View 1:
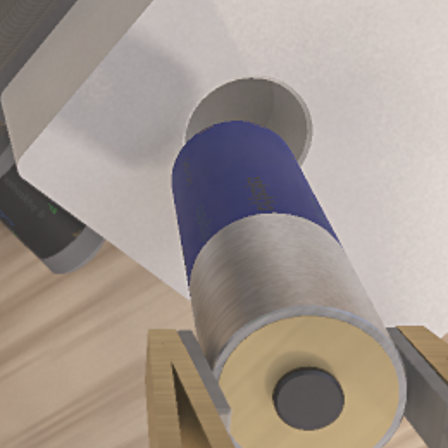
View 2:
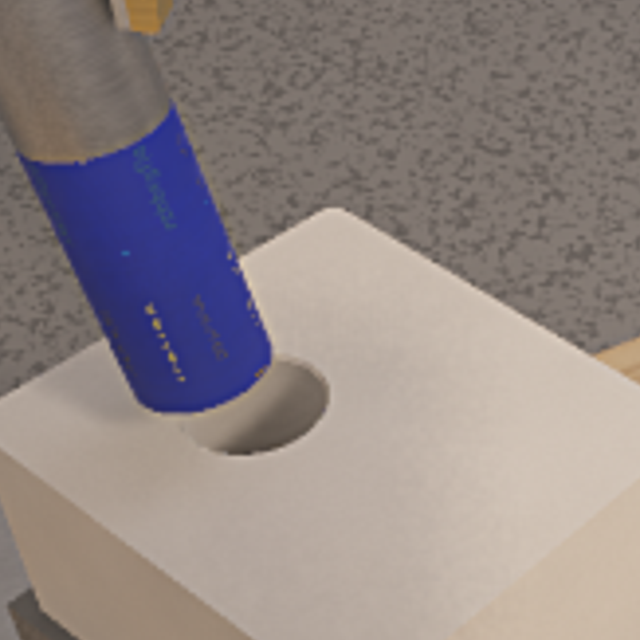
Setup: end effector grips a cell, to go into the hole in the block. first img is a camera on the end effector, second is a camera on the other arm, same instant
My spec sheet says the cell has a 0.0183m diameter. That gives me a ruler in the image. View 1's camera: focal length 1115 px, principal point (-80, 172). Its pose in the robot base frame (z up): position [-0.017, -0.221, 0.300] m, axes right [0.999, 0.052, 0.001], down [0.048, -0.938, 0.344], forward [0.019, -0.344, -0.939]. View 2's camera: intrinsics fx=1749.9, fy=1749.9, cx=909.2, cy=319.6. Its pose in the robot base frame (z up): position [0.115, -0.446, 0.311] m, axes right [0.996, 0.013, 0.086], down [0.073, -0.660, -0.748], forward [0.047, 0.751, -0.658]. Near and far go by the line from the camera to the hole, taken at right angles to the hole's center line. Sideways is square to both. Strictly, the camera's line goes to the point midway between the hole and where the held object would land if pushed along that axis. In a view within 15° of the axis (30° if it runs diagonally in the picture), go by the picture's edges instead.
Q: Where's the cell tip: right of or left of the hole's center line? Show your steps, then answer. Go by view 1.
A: Tip at (233, 179), hole at (247, 137)
Gap along the axis ≈ 9.2 mm
Pushed straight in, it lands at (218, 158)
Its miss has a component of 26.9 px left
Scale that way ≈ 6.39 px/mm
Offset = 26.9 / 6.39 = 4.2 mm
So: left
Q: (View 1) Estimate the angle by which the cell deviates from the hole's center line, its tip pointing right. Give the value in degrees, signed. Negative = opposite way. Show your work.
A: Tip at (233, 179)
50 mm back along its center line: (283, 325)
If it were straight, that would be at (357, 342)
The difference has a component of 73.7 px left
At about 9.33 px/mm, that's 73.7 / 9.33 = 7.9 mm
Its rear end leans asin(7.9 / 50) = 9° that way, so its tip points right
So: +9
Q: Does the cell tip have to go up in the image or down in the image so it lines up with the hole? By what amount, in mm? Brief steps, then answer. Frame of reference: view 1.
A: Tip at (233, 179), hole at (247, 137)
Gap along the axis ≈ 9.2 mm
Pushed straight in, it lands at (218, 158)
Its miss has a component of 20.8 px down in the image
Scale that way ≈ 6.08 px/mm
Offset = 20.8 / 6.08 = 3.4 mm
So: 3.4 mm up
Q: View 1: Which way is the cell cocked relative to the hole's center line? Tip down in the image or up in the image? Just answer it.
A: down
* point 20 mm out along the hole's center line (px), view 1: (287, 183)
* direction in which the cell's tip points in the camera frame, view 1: [0.16, -0.31, 0.94]
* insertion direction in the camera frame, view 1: [0.00, -0.34, 0.94]
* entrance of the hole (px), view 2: (253, 402)
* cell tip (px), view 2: (204, 369)
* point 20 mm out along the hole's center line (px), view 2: (229, 292)
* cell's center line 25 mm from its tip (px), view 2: (137, 219)
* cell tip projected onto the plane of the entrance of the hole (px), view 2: (216, 419)
